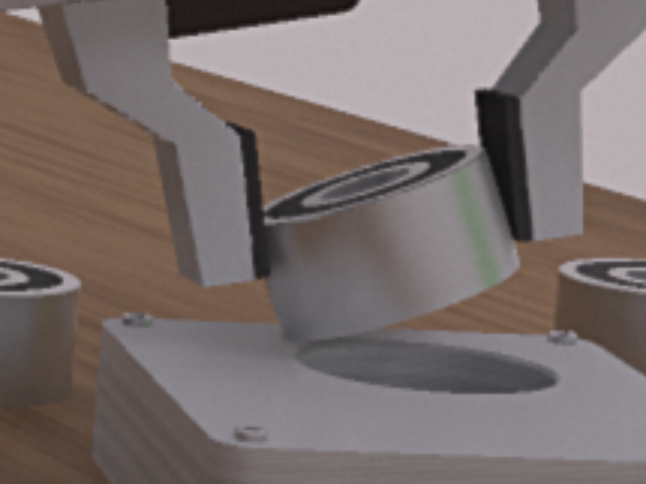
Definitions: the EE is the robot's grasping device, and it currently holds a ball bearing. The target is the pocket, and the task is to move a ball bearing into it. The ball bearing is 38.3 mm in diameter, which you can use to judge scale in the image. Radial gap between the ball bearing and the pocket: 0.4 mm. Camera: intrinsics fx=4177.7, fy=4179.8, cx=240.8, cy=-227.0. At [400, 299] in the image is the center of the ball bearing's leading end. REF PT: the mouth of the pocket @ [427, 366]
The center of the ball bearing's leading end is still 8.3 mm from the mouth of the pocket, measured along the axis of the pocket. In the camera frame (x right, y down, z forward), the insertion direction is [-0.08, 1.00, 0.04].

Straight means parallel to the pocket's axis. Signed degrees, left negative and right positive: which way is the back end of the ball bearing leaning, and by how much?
-22°
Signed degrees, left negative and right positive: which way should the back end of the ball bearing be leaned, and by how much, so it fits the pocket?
+22°
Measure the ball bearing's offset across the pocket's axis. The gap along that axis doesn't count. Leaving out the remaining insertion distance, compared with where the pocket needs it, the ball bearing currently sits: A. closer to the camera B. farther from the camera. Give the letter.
B
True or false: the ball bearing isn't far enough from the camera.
False
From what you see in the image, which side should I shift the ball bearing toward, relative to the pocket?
The right
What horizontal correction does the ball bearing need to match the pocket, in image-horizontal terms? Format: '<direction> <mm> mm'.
right 4.9 mm
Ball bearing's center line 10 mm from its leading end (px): [381, 236]
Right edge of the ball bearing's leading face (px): [520, 263]
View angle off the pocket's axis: 80°
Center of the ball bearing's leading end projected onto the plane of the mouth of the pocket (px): [396, 352]
